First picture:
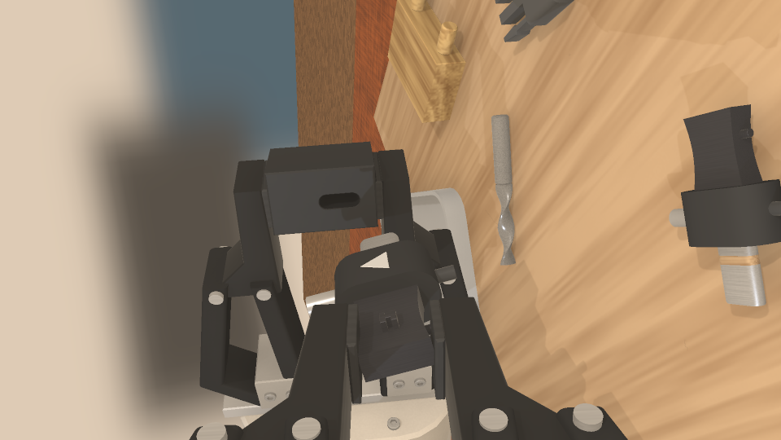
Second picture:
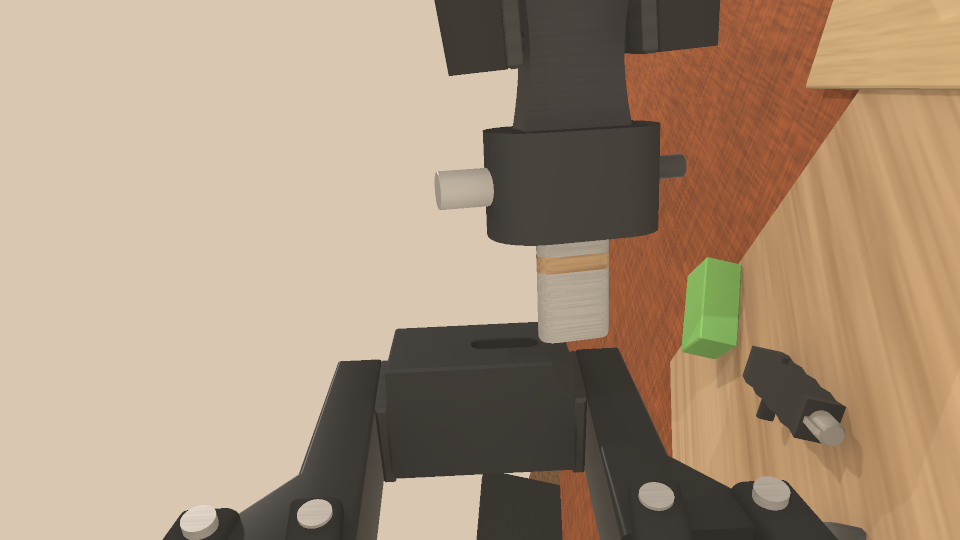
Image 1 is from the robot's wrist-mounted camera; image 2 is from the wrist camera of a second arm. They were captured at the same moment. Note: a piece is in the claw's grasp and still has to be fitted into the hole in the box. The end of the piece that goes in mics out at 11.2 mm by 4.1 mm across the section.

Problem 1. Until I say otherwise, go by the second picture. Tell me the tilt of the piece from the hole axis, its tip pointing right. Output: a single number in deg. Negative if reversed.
0

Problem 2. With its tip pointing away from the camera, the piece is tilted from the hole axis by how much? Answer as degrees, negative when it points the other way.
-1

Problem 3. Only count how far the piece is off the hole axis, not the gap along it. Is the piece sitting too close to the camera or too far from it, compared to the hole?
Too close

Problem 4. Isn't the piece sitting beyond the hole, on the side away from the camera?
No

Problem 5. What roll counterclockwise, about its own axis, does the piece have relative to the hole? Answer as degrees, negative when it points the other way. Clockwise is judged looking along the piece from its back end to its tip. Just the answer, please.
11

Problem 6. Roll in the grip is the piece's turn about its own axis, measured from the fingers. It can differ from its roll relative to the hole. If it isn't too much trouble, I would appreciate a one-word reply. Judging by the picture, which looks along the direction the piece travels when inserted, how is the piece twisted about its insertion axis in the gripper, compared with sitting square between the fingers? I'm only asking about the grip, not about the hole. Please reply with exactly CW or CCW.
CCW

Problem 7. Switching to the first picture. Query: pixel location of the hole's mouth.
(339, 201)

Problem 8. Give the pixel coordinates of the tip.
(379, 241)

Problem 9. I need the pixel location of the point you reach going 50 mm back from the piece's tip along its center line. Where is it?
(396, 353)

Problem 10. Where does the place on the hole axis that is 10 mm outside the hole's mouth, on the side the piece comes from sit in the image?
(340, 217)

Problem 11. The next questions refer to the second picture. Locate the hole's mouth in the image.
(505, 342)

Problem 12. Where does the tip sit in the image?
(573, 336)

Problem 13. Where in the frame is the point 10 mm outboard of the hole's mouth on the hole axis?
(502, 287)

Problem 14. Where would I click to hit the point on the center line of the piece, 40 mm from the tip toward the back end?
(570, 68)

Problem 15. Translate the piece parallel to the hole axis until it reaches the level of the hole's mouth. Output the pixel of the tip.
(574, 366)

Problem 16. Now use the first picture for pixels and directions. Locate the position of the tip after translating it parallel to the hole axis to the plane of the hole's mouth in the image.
(377, 233)
